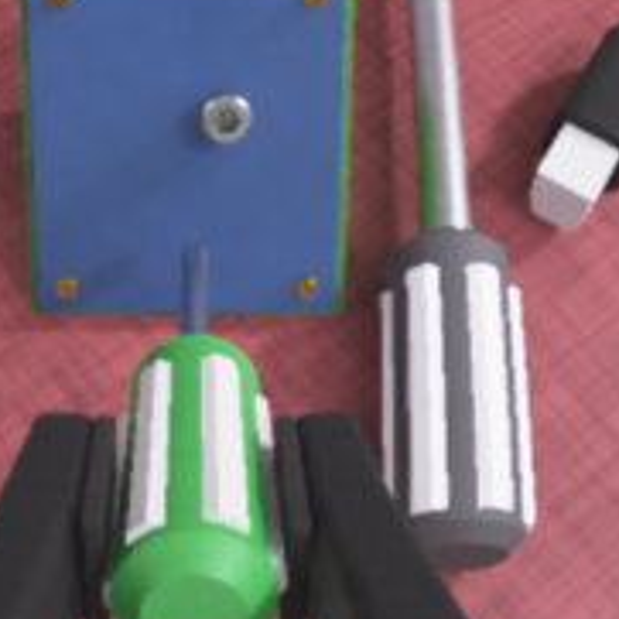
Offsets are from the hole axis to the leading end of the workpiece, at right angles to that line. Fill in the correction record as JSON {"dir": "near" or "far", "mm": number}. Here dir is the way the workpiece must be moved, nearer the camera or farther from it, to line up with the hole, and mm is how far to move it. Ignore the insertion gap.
{"dir": "near", "mm": 20.3}

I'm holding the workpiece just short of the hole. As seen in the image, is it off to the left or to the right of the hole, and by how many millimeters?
To the left, 6.3 mm
